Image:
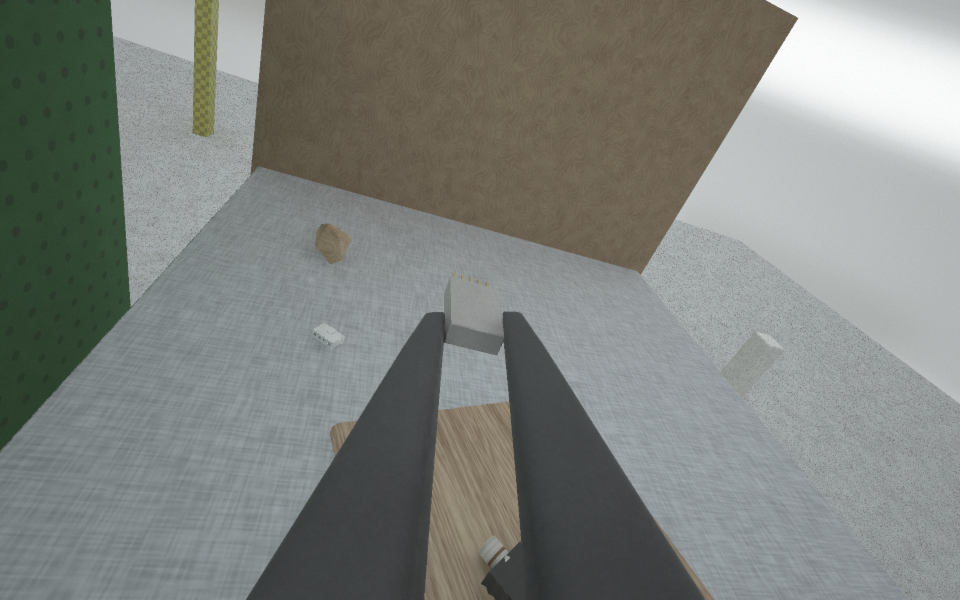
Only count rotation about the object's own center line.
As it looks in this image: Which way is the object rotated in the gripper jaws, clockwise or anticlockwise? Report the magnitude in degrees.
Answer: 19° clockwise
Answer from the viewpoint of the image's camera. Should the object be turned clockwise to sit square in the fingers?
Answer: no
